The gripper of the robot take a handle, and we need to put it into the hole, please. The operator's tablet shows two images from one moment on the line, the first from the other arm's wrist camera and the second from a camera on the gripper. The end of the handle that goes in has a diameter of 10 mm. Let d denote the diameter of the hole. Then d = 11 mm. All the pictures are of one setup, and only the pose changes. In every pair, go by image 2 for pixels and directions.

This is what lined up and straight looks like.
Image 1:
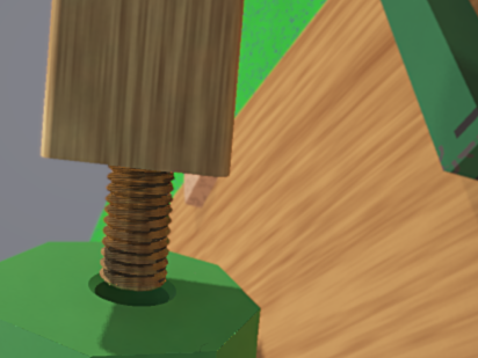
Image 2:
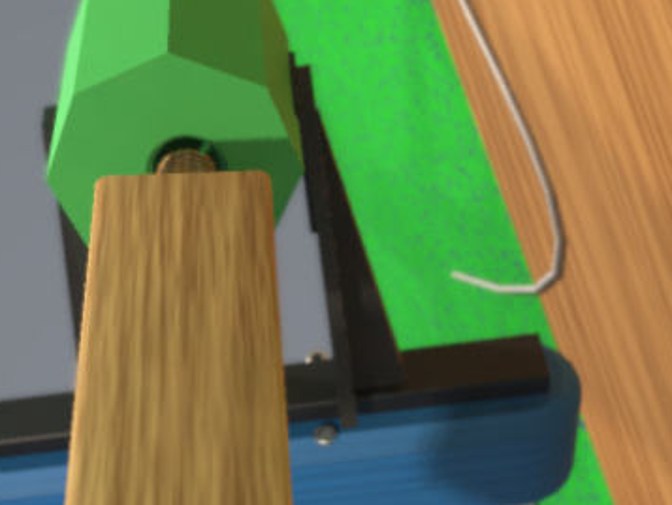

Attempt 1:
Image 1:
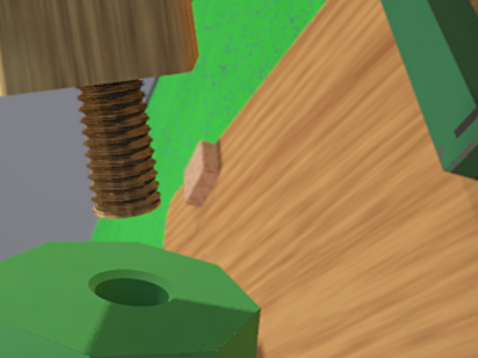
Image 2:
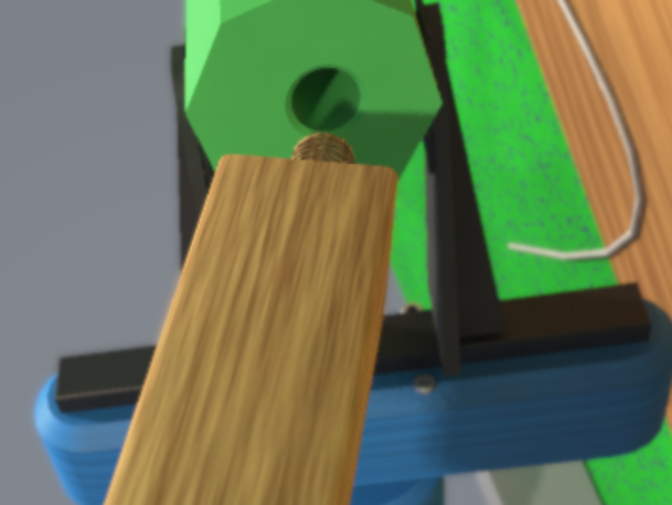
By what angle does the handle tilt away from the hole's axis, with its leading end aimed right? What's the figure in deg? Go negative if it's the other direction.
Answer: 12
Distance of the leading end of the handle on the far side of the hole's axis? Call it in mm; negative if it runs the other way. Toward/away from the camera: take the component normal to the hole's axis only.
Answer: 2.4
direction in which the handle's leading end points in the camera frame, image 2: [0.21, -0.72, 0.66]
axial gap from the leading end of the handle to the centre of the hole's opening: 12.5 mm
